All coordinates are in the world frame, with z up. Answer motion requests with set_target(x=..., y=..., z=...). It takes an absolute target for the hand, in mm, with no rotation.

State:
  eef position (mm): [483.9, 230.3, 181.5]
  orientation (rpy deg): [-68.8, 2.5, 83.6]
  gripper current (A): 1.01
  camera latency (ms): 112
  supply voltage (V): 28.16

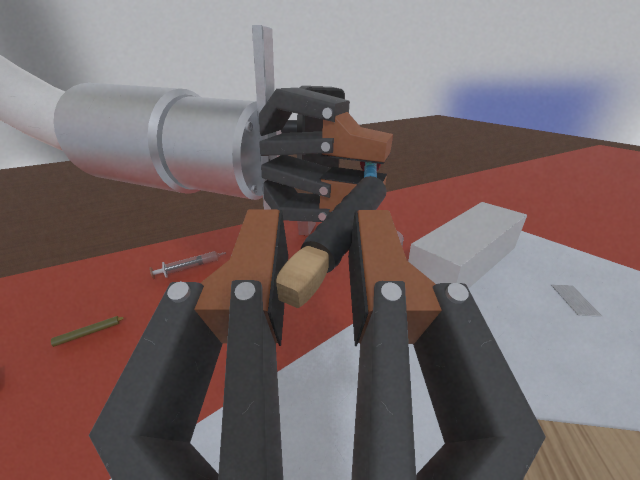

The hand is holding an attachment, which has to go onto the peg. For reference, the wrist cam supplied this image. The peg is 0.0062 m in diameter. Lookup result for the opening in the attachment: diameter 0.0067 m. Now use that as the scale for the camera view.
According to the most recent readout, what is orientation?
[-68.8, 2.5, 83.6]
